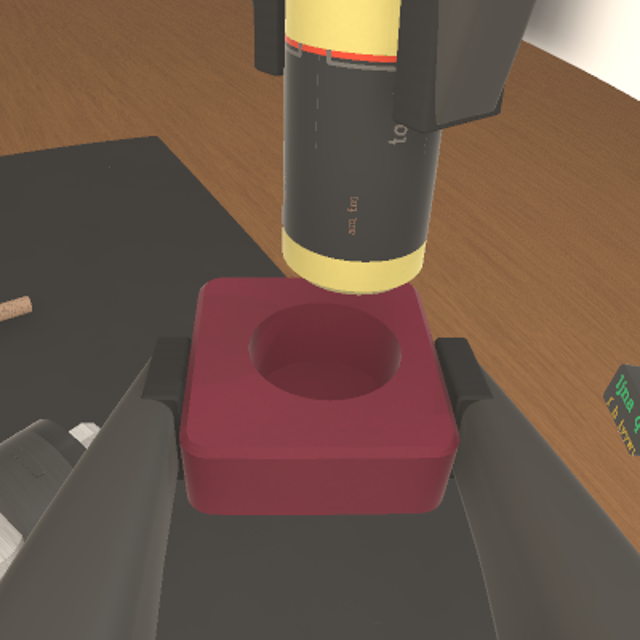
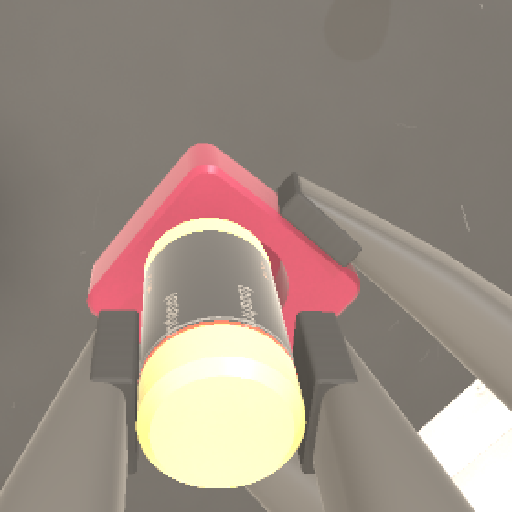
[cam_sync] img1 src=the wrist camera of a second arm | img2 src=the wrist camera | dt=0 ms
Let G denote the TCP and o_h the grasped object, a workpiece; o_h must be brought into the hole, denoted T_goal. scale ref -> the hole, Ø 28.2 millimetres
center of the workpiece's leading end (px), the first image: (352, 261)
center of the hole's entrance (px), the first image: (325, 347)
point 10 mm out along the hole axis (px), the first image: (328, 303)
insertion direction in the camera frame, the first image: [0.00, 0.73, 0.69]
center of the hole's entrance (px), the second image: (228, 289)
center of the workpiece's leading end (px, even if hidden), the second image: (207, 271)
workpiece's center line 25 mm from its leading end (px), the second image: (213, 335)
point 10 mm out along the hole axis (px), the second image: (231, 311)
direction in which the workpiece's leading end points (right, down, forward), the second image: [-0.01, -0.58, 0.82]
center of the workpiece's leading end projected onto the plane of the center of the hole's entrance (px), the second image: (204, 247)
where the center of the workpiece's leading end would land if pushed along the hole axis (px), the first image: (347, 312)

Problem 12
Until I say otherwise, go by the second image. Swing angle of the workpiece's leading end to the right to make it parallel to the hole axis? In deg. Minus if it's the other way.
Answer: 0

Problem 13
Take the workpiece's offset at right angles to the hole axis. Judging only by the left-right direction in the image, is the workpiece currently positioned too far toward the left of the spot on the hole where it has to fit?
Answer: Yes

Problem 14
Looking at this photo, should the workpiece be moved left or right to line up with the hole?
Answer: It should be moved right.

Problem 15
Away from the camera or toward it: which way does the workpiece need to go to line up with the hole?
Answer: away

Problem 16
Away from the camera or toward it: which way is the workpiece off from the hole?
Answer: toward
